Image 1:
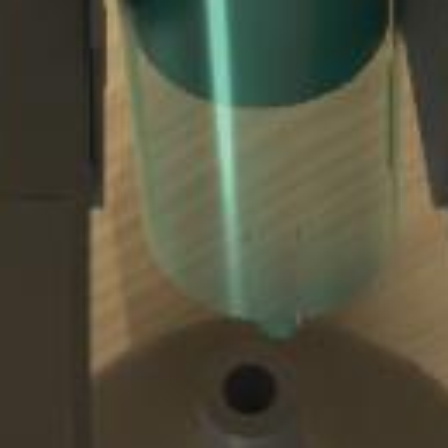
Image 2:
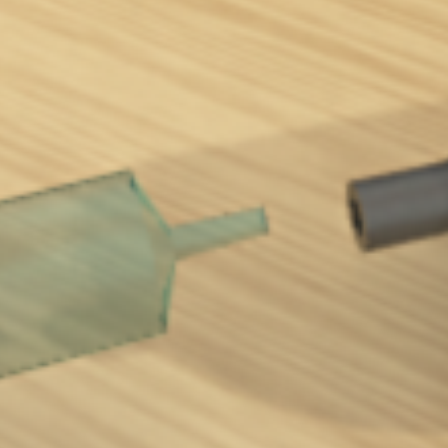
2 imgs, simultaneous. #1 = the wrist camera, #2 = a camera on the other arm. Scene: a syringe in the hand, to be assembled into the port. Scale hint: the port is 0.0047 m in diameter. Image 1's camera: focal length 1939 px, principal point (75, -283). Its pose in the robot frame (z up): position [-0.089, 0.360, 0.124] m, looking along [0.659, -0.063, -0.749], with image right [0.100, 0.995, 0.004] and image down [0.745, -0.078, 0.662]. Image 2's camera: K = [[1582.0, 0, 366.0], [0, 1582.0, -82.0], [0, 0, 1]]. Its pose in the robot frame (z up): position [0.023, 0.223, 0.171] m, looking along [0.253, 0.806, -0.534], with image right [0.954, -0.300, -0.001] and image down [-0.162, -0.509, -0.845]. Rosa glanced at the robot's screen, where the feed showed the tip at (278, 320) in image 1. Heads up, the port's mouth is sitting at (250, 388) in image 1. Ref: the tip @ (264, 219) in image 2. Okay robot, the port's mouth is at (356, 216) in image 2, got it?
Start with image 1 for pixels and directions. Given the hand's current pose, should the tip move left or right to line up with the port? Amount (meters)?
left, 0.0028 m
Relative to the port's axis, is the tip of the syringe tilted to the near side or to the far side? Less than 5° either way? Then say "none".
none
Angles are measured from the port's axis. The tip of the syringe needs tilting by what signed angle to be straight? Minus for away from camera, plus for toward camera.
-3°
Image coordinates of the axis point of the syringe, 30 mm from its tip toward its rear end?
(263, 75)
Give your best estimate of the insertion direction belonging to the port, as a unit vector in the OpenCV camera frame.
[0.10, 0.75, 0.66]
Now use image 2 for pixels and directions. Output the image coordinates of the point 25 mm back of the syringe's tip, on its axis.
(59, 273)
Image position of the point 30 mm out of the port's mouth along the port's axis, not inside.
(110, 270)
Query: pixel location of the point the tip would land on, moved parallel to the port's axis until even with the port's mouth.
(349, 201)
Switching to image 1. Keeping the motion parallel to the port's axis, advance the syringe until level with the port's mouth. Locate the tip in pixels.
(282, 388)
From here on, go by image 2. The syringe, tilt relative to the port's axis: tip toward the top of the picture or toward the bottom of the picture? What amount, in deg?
up, 2°
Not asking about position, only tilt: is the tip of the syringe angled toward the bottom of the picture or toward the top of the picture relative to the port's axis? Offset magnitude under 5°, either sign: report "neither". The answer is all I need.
neither
